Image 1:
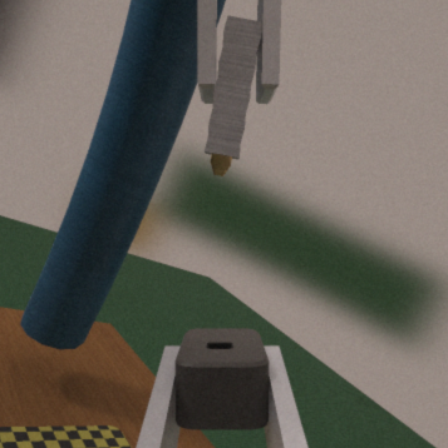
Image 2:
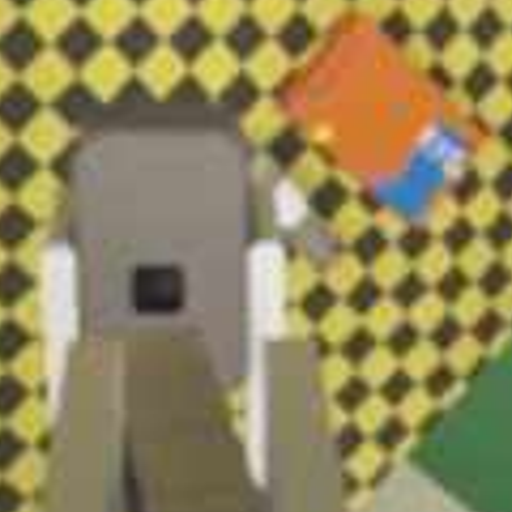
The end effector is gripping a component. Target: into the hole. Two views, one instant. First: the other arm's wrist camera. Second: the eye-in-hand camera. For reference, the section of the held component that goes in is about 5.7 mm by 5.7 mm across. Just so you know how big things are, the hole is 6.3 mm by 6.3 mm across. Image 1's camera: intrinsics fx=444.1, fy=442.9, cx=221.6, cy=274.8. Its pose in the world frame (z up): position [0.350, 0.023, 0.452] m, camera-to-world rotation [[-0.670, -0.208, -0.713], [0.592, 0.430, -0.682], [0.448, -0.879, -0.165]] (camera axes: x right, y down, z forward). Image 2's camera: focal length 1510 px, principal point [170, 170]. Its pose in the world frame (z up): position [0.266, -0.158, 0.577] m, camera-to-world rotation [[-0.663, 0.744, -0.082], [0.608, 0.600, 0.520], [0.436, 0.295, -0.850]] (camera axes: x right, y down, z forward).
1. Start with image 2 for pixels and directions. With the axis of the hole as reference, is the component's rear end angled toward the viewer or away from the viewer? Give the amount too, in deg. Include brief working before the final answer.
Tip at [141, 347]
20 mm back along its center line: [174, 453]
If it were straight, that would be at [133, 434]
The difference has a component of 17.2 px away from the viewer
At about 10.78 px/mm, that's 17.2 / 10.78 = 1.6 mm
Its rear end leans asin(1.6 / 20) = 5° that way, so its tip points toward the viewer
Final answer: 5° away
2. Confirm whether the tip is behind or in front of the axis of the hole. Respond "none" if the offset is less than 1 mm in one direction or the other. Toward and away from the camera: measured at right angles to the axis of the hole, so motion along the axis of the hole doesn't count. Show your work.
Image 2: tip at [141, 347], hole at [157, 289]
Image 1: tip at [218, 175], hole at [219, 345]
Let g be the gap along the axis, d the offset away from image 2's camera, and s the offset to the right in image 2
s ≈ -1.3 mm
In image 2 it looks 5.7 mm out along the axis: 0.33 g + 0.94 d + 0.01 s = 5.7
In image 1 it looks 46.6 mm out along the axis: 0.97 g - 0.26 d - 0.03 s = 46.6
Solving: g = 45.4 mm, d = -9.8 mm
Final answer: In front
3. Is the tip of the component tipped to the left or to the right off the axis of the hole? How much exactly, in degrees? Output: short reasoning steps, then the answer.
Tip at [141, 347]
20 mm back along its center line: [174, 453]
If it were straight, that would be at [133, 434]
The difference has a component of 42.5 px to the right
At about 11.74 px/mm, that's 42.5 / 11.74 = 3.6 mm
Its rear end leans asin(3.6 / 20) = 10° that way, so its tip points to the left
Final answer: 10° left
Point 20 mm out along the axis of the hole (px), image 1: [219, 270]
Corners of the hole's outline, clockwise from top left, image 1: [208, 342], [231, 342], [232, 348], [207, 348]
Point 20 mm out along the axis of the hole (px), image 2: [153, 347]
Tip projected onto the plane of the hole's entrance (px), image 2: [153, 213]
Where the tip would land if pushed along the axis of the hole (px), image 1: [218, 336]
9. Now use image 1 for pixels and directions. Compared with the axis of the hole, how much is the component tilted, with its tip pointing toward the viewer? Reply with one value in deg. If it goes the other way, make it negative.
-6
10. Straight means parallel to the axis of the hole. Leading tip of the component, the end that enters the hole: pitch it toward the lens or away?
Toward the lens
